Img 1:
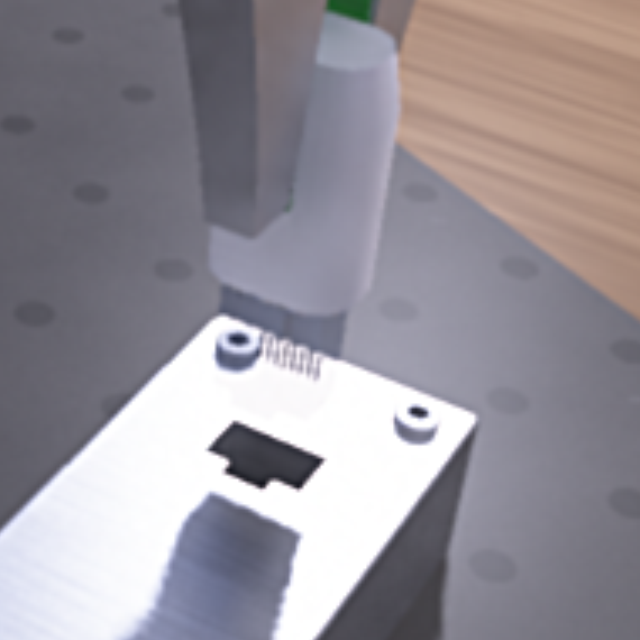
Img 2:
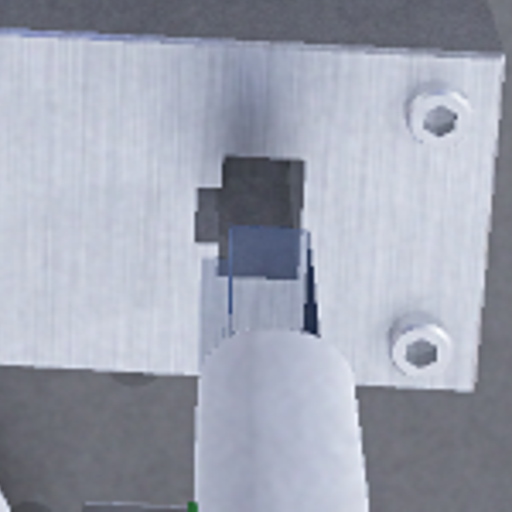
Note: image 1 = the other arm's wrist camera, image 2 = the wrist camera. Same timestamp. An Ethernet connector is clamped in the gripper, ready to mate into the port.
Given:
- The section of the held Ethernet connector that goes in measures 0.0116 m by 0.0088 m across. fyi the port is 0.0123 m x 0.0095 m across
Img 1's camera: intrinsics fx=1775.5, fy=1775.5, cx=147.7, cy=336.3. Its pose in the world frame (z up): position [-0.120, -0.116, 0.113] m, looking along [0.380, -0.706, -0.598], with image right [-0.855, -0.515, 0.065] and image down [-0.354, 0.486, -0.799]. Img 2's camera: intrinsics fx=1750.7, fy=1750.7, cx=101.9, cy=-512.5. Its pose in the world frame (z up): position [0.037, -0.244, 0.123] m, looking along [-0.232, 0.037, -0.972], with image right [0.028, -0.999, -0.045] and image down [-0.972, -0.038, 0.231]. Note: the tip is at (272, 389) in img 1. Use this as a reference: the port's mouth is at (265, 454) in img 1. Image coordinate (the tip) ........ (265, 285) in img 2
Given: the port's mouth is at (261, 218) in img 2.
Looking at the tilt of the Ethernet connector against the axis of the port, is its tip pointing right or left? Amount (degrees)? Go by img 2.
0°
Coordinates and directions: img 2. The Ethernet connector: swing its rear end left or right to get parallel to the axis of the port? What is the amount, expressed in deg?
0°
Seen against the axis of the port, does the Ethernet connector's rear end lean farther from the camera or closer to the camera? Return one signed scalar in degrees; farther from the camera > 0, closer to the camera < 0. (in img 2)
0
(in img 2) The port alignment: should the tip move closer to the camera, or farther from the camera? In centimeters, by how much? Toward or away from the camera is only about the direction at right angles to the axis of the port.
farther, 0.02 cm
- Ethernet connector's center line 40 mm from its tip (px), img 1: (317, 58)
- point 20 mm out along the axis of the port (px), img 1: (286, 308)
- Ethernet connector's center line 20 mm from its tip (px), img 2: (276, 469)
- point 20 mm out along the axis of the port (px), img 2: (272, 382)
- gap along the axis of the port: 0.91 cm
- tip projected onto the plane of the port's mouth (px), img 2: (261, 216)
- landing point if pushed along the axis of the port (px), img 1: (264, 453)
